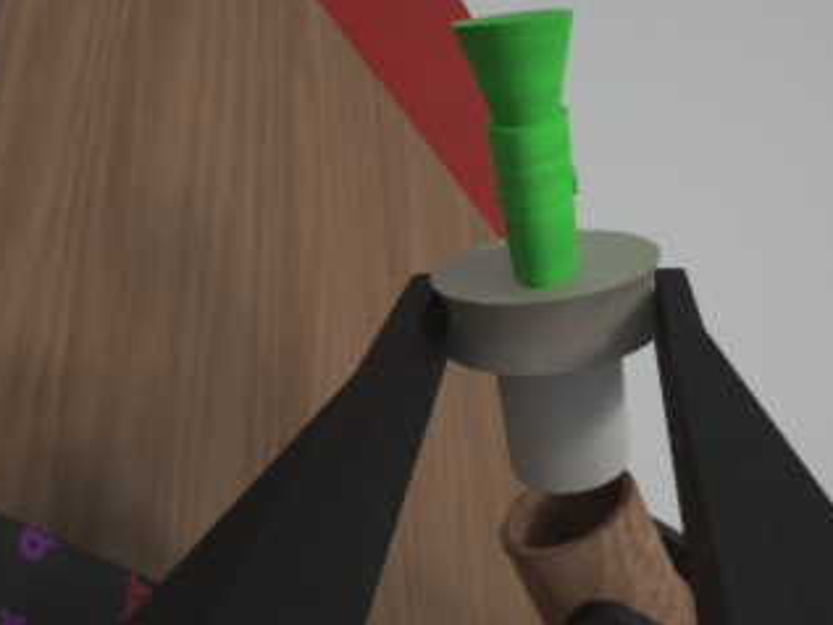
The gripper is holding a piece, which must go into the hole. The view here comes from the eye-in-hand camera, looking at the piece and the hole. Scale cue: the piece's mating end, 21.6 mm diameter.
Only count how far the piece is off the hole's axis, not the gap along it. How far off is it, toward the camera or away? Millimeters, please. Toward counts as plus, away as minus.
+3.7 mm

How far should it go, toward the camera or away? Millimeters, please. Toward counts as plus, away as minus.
-3.7 mm

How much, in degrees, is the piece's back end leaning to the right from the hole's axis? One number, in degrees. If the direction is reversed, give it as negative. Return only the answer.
15

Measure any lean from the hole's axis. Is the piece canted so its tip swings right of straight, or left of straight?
Left
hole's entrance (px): (566, 505)
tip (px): (571, 461)
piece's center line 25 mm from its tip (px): (555, 332)
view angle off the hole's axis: 59°
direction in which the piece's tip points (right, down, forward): [0.10, 0.92, 0.37]
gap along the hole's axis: 10.1 mm
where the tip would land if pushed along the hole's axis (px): (591, 505)
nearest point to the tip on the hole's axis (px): (546, 462)
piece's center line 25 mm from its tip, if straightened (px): (517, 342)
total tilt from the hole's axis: 15°
